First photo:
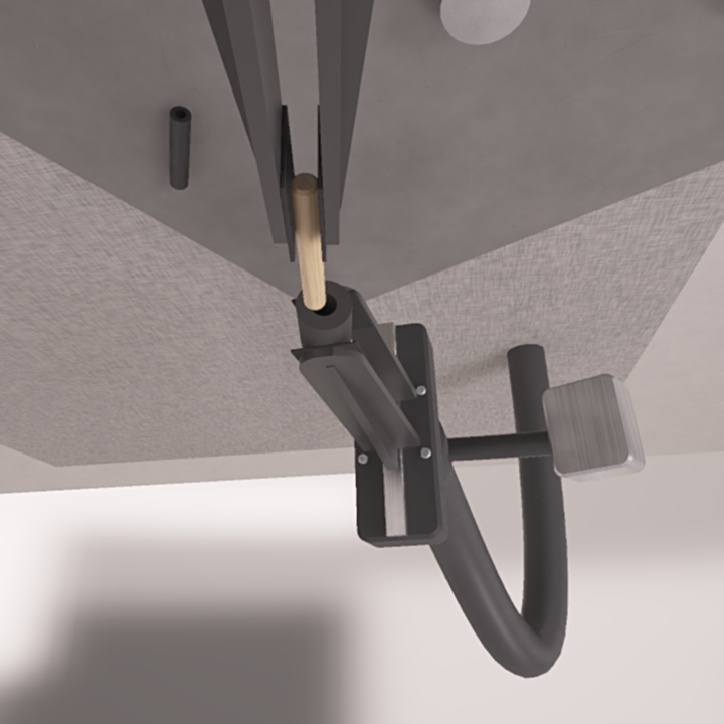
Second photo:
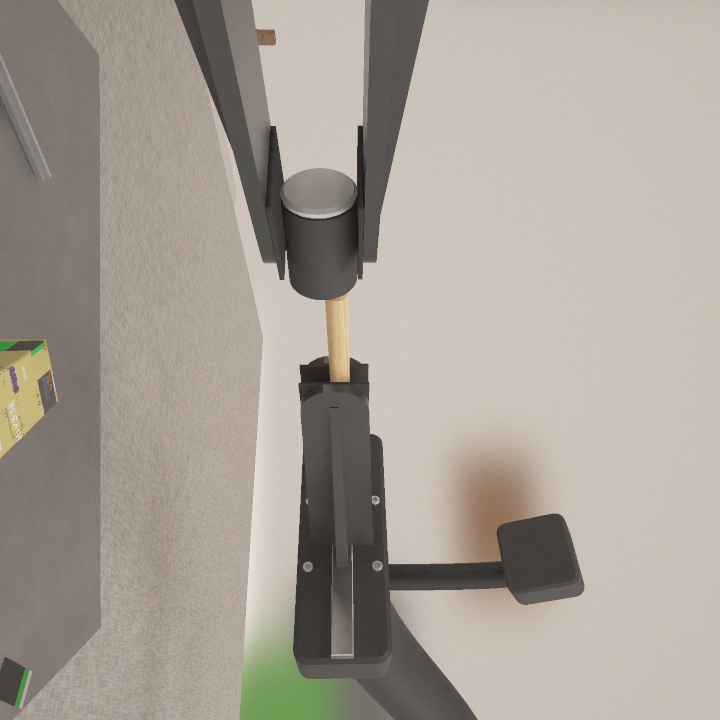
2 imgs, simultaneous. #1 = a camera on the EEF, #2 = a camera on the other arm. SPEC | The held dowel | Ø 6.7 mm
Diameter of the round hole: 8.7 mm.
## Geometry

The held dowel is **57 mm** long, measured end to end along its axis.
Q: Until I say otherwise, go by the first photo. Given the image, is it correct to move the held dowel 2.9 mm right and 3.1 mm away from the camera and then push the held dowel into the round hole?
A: Yes. It's already straight, so go ahead.
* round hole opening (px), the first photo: (323, 304)
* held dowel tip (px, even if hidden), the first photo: (314, 301)
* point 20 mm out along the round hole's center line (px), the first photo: (322, 272)
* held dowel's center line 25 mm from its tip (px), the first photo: (310, 257)
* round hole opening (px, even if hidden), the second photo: (323, 276)
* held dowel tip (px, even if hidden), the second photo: (336, 291)
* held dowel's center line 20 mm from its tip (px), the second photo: (338, 337)
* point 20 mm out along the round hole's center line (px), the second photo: (326, 326)
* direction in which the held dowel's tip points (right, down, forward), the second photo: [0.00, -0.64, -0.76]
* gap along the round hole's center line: 8.2 mm
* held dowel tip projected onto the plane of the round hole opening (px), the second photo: (335, 269)
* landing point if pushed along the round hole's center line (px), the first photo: (315, 313)
